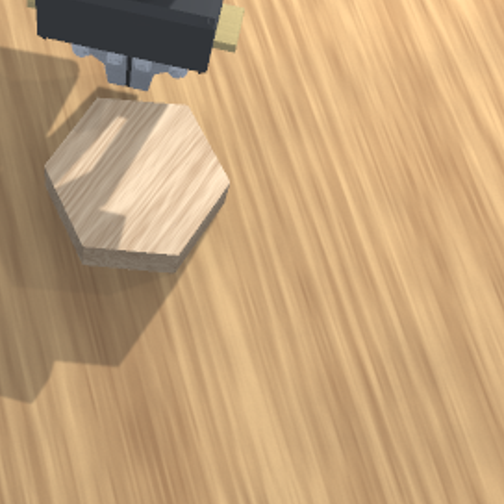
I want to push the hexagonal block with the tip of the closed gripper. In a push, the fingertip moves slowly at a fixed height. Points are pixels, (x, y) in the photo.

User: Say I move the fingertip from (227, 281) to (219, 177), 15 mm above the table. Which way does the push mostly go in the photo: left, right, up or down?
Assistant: up

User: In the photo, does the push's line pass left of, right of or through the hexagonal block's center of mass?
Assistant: Right of it

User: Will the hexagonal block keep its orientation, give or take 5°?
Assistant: No
